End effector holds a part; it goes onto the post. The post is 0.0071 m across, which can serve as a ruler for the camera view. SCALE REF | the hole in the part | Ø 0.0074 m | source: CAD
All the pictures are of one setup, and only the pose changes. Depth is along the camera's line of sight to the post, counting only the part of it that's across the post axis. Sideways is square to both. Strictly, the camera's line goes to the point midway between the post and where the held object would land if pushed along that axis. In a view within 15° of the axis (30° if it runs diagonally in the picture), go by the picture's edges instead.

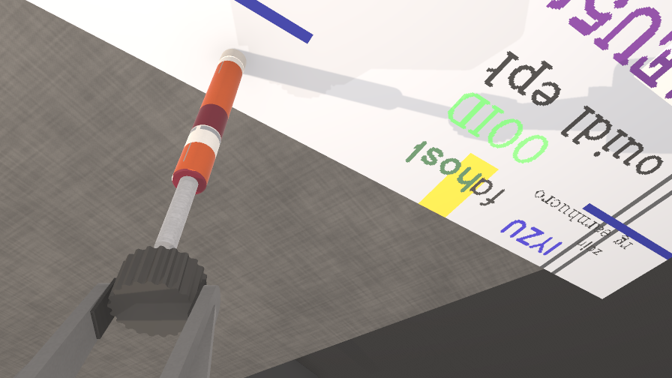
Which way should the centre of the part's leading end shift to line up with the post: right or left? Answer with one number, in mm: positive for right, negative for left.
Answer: -3
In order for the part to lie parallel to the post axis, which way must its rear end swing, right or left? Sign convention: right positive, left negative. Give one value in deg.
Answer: -1.1
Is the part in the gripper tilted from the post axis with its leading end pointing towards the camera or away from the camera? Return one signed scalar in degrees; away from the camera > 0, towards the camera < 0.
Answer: 2.9
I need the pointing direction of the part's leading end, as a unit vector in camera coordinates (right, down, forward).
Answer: [-0.02, -0.63, 0.78]
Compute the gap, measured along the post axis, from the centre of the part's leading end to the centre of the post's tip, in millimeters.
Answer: 12 mm

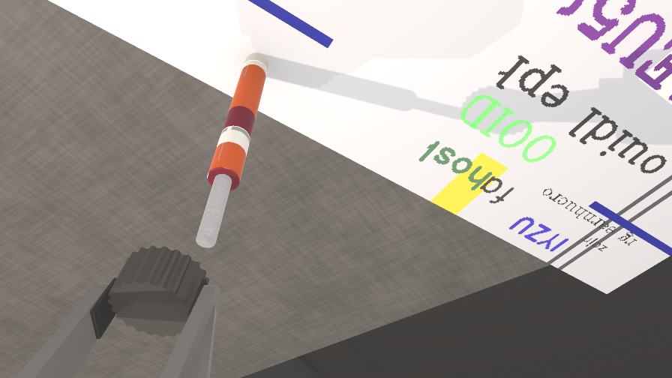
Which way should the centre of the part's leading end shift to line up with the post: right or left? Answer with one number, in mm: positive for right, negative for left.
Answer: 8
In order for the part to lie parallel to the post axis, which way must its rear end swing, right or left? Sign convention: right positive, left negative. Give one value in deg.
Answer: 4.8
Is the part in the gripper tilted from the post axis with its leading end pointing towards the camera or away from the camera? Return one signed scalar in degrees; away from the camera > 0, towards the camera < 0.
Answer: 0.2
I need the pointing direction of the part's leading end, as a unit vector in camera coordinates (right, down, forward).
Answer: [0.10, -0.63, 0.77]
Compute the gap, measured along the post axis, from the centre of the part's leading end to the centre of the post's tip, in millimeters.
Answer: 22 mm

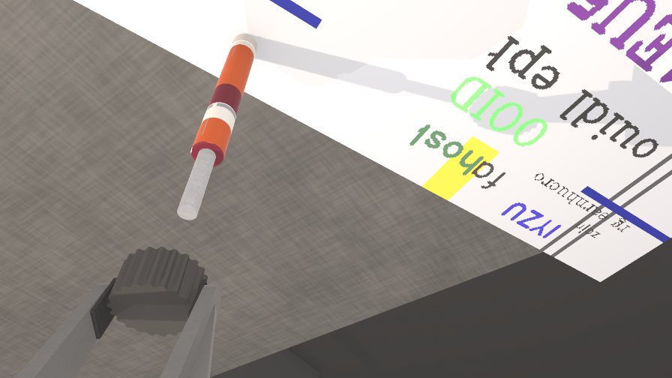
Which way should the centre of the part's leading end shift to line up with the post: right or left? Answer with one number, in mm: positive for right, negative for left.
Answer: 0
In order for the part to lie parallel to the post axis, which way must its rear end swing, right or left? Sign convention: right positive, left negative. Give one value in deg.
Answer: 0.0
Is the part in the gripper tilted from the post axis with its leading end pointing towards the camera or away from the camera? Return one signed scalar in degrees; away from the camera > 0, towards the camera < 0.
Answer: 0.0
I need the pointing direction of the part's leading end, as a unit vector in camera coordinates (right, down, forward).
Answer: [0.02, -0.66, 0.75]
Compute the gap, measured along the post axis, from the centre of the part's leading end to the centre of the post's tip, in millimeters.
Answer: 28 mm
